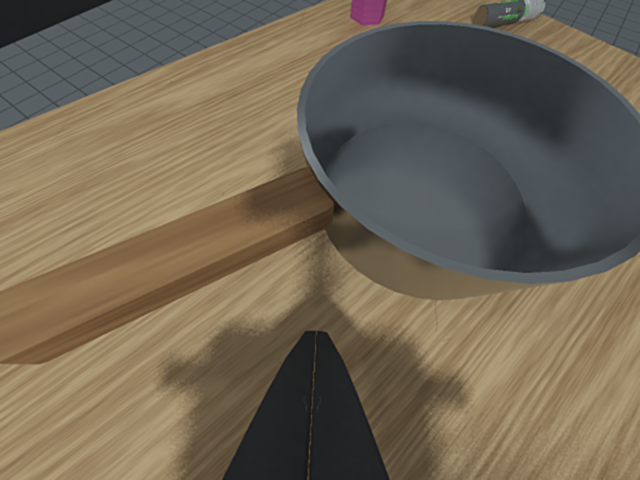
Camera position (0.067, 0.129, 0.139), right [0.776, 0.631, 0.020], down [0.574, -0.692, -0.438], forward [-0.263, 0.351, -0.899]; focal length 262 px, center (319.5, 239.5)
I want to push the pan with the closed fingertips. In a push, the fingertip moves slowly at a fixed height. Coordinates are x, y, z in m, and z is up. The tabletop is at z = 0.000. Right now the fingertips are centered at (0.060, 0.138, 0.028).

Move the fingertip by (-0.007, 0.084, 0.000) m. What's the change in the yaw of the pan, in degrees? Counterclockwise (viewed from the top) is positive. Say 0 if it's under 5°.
0

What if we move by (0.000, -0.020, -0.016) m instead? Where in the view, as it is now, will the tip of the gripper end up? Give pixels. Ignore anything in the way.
(285, 379)

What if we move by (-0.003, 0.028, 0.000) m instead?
(351, 278)
